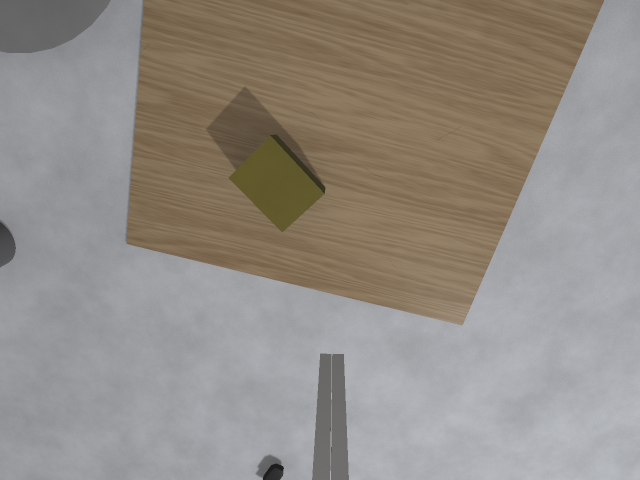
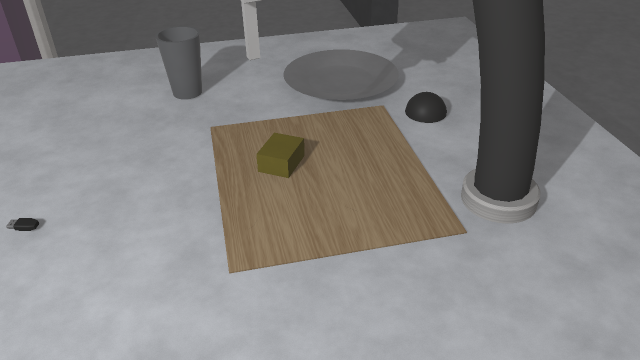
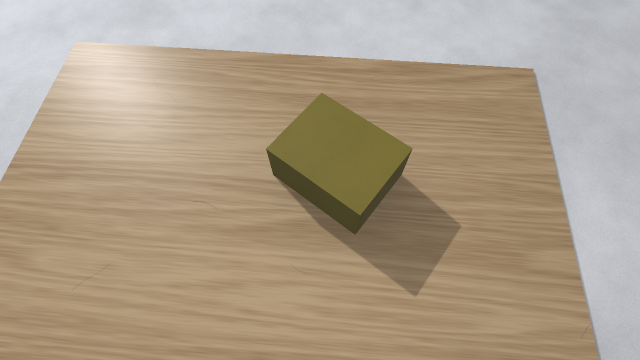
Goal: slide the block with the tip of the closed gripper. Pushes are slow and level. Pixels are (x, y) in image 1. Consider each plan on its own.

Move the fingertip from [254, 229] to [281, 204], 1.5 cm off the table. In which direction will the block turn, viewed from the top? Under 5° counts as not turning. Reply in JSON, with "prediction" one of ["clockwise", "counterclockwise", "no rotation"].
{"prediction": "counterclockwise"}

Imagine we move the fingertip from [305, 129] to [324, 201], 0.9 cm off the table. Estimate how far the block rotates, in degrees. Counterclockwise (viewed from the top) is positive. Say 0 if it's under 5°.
-16

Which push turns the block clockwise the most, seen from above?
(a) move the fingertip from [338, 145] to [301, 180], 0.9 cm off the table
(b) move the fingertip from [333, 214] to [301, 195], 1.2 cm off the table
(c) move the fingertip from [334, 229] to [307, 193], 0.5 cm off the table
(a)

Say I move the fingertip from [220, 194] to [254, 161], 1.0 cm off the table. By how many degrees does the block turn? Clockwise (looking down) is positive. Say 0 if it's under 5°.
30

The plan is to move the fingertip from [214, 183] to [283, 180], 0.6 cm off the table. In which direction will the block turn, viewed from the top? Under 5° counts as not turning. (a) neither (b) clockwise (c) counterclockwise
b

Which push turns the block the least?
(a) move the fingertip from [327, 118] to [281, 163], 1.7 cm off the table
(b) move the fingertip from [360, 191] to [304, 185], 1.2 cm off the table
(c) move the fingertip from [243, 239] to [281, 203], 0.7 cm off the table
(b)

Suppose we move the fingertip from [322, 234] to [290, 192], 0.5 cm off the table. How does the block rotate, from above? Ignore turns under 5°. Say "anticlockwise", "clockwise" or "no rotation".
no rotation

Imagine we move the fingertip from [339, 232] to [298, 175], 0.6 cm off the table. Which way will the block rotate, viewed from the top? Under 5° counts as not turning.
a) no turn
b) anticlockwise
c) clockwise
b

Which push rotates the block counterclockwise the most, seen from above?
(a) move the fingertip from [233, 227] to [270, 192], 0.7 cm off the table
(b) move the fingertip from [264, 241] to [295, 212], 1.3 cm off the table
(b)

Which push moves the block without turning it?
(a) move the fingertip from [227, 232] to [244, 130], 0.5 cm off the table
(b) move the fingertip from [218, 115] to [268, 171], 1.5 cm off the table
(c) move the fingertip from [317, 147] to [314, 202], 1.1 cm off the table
(b)
